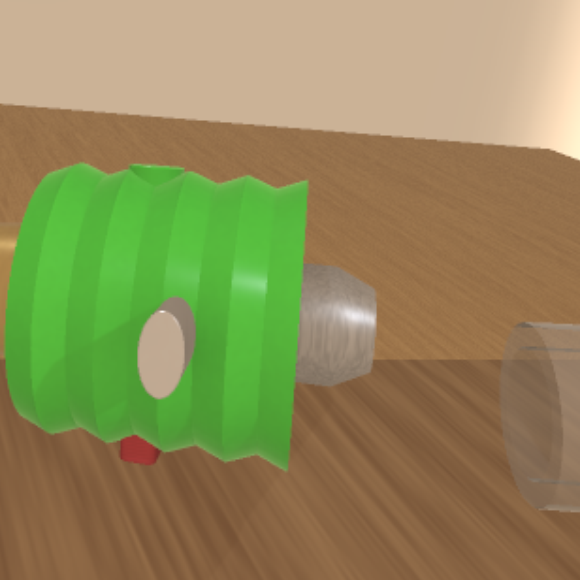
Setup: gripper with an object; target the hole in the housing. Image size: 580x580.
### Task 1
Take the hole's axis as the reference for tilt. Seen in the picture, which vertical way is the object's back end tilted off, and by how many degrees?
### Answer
Up, 4°
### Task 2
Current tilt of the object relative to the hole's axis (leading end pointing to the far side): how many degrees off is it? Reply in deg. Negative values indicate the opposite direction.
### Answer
-4
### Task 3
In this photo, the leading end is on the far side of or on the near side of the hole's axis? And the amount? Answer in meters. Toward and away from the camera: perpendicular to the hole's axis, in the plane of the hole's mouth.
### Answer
Far side, 0.0003 m
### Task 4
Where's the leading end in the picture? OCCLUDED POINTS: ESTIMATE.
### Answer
(371, 330)
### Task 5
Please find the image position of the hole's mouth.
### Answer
(528, 412)
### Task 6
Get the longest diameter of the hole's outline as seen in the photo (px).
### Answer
136 px
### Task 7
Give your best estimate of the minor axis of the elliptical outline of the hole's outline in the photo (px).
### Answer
44 px
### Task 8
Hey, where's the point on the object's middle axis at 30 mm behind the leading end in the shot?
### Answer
(37, 291)
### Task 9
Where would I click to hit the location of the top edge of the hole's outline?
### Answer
(523, 346)
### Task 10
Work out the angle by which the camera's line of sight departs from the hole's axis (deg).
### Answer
72°
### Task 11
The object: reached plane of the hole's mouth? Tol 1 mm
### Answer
No
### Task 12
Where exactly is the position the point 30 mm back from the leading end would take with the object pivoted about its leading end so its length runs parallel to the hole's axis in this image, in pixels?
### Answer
(29, 313)
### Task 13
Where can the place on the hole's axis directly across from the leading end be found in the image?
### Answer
(373, 403)
